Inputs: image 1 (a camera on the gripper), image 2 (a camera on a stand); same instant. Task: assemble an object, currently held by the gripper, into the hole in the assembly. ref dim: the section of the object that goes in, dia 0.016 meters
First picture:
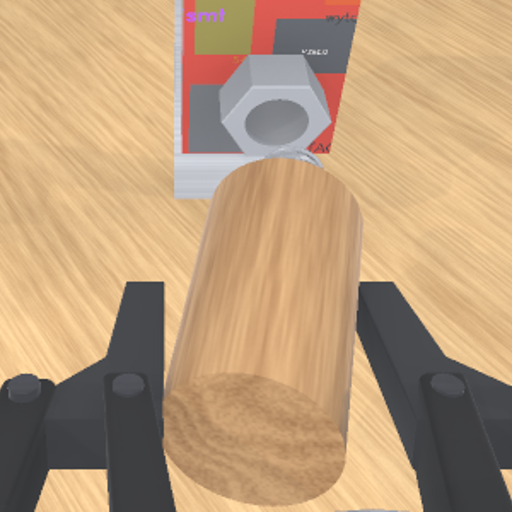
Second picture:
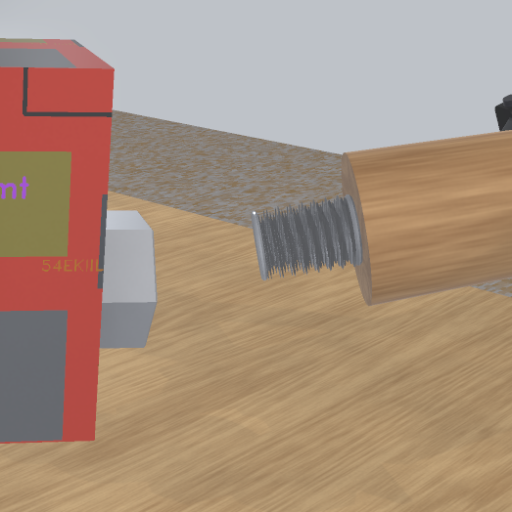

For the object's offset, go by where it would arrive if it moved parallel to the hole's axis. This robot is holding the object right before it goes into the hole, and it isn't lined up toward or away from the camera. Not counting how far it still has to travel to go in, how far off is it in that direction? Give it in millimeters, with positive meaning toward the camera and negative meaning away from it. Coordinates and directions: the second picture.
+2 mm
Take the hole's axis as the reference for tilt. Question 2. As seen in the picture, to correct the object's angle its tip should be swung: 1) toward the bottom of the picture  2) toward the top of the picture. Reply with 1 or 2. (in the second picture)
2
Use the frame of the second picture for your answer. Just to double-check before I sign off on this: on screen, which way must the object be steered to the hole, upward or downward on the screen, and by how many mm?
Downward, 7 mm
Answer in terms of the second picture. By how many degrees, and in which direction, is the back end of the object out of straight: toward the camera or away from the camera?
17°, toward the camera
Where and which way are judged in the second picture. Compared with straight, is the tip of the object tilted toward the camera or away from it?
The tip is tilted 17° away from the camera.
